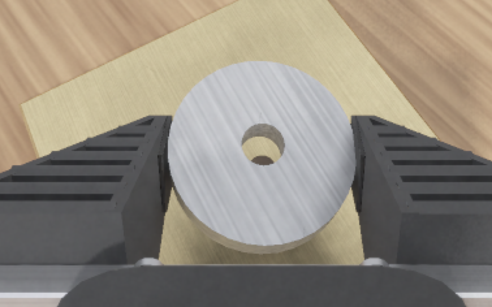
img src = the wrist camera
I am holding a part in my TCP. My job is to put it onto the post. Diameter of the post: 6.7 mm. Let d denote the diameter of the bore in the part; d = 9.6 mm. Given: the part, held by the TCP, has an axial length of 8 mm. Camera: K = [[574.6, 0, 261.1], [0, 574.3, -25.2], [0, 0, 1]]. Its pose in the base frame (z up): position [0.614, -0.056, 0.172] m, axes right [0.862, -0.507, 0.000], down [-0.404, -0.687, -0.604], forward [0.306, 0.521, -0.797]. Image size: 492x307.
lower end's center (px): [259, 156]
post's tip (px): [261, 169]
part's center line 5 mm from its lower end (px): [262, 148]
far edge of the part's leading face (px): [259, 75]
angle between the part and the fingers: 59.9 degrees
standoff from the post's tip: 3.4 mm
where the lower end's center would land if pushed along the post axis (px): [259, 161]
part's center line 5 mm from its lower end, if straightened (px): [259, 148]

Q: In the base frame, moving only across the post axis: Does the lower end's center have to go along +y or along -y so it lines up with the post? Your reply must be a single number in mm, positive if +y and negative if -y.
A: -1.8

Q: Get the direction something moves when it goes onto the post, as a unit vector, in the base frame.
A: [0.00, 0.00, -1.00]

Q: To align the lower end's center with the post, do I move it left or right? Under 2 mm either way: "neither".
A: neither

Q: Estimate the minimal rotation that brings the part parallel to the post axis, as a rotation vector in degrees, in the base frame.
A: [-2, -5, 0]

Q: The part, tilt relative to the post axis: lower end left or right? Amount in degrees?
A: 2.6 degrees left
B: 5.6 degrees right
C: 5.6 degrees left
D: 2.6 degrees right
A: C

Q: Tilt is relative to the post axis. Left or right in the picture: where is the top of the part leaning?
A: Right

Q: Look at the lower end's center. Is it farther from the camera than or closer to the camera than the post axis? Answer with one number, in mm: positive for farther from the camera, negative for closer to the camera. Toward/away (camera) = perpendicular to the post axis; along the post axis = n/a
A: +1.8

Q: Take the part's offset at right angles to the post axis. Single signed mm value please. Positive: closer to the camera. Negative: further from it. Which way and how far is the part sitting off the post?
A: -1.8
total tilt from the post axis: 5.7 degrees
